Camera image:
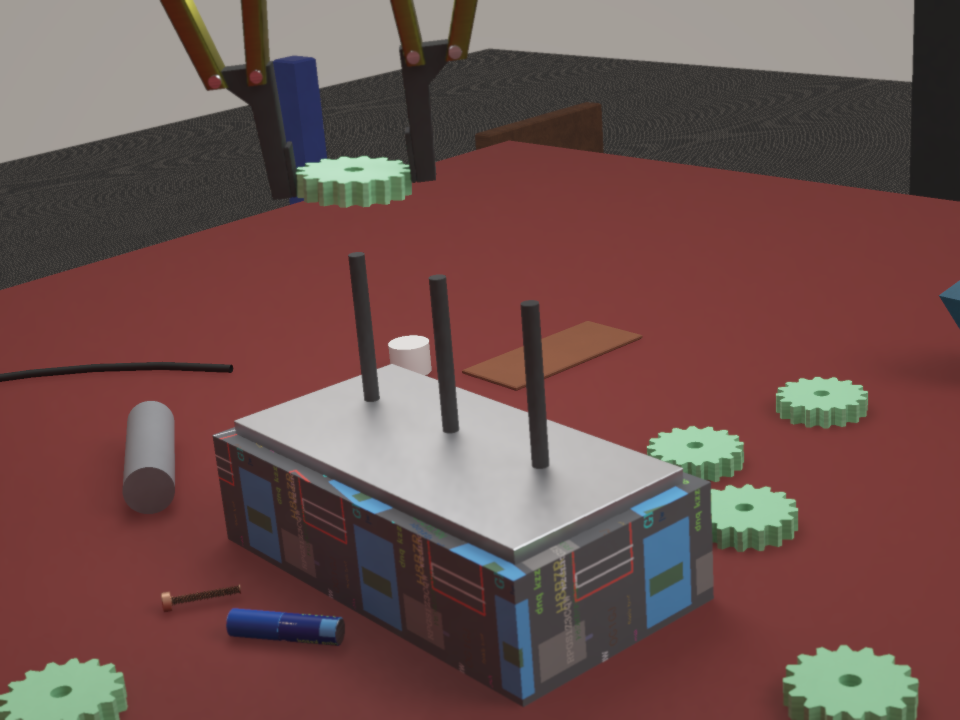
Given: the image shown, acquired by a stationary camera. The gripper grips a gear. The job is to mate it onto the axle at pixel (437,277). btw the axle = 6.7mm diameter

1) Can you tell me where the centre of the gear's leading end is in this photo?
(354, 193)
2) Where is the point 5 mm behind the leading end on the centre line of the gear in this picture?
(354, 180)
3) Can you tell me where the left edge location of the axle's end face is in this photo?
(428, 278)
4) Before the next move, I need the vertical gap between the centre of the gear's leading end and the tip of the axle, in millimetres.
35
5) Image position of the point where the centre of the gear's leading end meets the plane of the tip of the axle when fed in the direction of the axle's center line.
(364, 283)
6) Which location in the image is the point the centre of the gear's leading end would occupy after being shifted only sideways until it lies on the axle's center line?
(429, 187)
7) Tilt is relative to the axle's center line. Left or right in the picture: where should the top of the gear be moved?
Left
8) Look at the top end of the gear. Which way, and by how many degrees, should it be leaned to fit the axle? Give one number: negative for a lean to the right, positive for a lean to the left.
+4°
